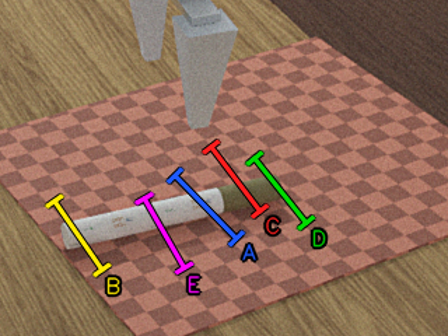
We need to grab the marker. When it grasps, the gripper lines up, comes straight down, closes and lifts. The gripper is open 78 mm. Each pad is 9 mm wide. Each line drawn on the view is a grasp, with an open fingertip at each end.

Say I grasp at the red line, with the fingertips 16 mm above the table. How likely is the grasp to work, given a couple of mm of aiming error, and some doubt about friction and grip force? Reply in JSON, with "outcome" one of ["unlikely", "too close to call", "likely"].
{"outcome": "unlikely"}
